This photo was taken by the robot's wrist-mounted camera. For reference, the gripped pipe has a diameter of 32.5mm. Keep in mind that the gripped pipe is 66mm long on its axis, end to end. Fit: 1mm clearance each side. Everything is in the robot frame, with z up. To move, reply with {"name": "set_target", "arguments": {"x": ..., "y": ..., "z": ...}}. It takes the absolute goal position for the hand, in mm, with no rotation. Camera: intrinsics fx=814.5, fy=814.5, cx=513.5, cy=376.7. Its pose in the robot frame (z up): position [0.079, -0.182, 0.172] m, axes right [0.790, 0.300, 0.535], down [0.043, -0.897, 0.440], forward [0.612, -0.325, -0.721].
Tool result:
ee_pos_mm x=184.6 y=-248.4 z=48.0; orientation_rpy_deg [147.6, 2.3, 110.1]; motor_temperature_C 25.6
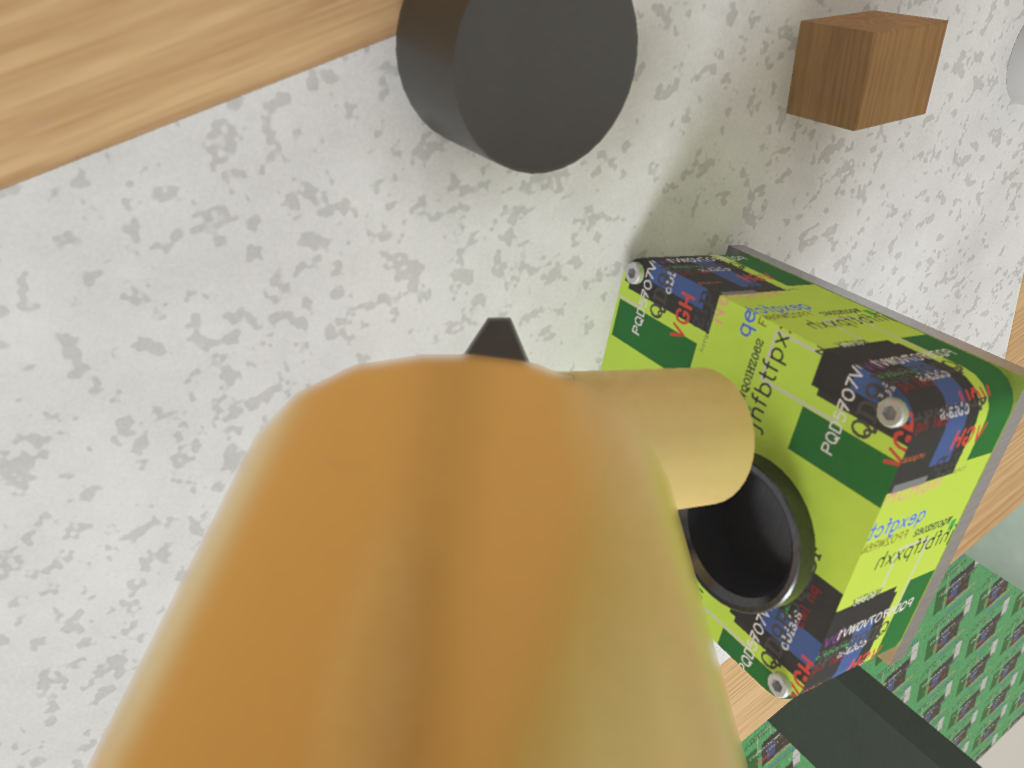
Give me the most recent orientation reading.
[147.6, 2.3, 110.1]
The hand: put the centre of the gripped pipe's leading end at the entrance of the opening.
{"name": "set_target", "arguments": {"x": 205.0, "y": -274.0, "z": 54.0}}
